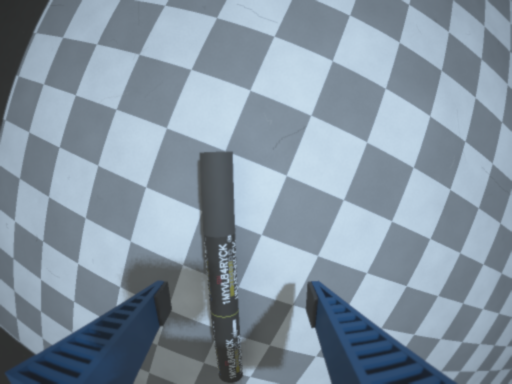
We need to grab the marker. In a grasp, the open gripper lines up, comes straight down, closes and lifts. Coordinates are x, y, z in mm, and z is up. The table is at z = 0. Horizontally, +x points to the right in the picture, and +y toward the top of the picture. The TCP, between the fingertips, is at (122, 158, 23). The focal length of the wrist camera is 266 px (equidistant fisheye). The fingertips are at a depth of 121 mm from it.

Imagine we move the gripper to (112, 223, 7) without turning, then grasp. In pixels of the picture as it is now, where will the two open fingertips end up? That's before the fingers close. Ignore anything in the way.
(152, 162) and (285, 158)

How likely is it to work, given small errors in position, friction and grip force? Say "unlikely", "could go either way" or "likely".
likely
